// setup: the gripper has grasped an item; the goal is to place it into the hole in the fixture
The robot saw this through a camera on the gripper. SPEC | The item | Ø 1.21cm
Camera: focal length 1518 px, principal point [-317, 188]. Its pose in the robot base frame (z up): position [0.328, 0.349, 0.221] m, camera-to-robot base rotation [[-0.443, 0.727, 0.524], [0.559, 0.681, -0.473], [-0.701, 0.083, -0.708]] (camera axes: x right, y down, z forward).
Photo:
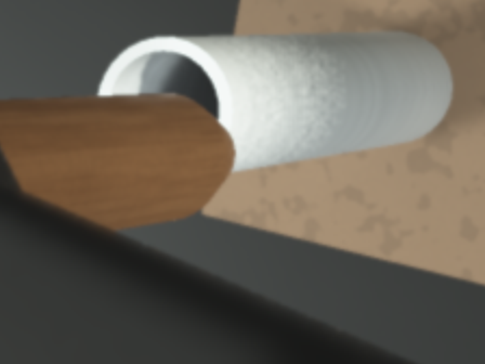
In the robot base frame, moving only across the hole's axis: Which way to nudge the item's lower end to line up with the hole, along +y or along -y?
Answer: -y
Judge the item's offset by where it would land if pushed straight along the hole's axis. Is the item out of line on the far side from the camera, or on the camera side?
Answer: On the camera side, 10.9 mm.
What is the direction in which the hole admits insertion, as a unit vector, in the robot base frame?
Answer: [0.00, 0.00, -1.00]
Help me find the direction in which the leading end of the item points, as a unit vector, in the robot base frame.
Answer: [0.01, 0.01, -1.00]
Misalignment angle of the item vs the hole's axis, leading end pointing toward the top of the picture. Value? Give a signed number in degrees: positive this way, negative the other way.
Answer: -1.0
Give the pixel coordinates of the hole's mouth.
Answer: [162, 110]
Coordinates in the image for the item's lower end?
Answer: [198, 153]
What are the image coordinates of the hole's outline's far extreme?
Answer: [108, 117]
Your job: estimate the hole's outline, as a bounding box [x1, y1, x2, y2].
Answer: [108, 50, 219, 169]
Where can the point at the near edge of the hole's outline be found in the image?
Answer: [219, 102]
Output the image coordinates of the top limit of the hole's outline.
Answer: [155, 51]
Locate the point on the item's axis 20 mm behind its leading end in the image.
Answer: [95, 164]
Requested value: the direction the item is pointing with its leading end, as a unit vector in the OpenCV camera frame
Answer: [0.70, -0.06, 0.71]
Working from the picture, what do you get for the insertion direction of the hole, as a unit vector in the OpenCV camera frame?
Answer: [0.70, -0.08, 0.71]
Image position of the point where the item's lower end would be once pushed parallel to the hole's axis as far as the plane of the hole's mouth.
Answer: [263, 143]
